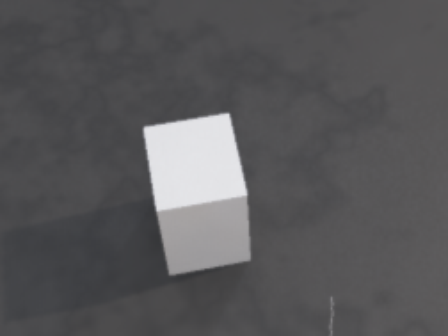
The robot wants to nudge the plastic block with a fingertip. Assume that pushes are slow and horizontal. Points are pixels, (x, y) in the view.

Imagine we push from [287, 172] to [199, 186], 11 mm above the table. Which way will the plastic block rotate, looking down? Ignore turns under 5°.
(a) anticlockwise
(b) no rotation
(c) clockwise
a
